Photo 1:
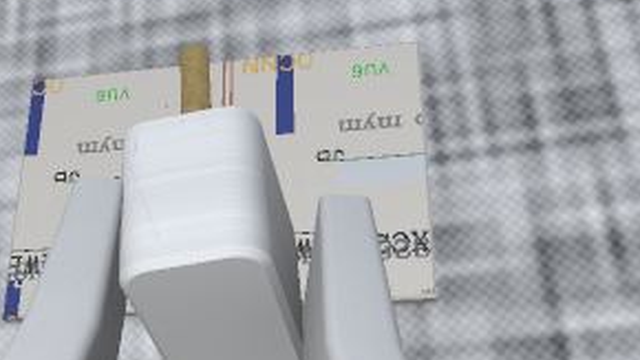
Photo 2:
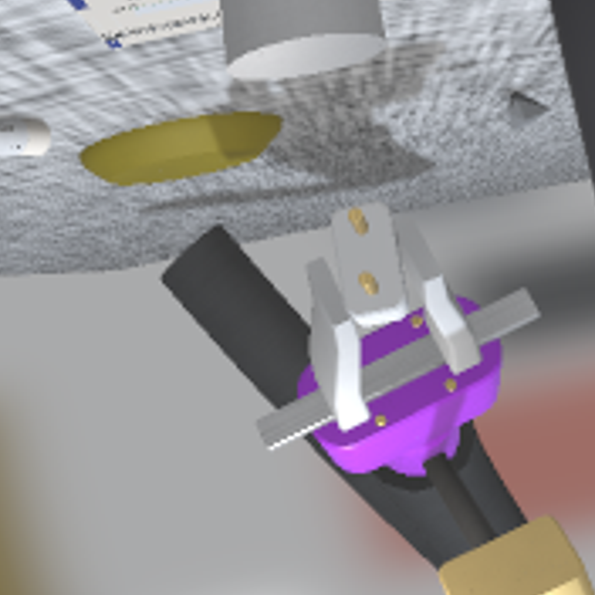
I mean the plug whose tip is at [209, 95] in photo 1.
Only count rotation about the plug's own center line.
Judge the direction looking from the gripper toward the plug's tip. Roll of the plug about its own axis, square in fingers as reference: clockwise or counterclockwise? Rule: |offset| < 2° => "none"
Counterclockwise
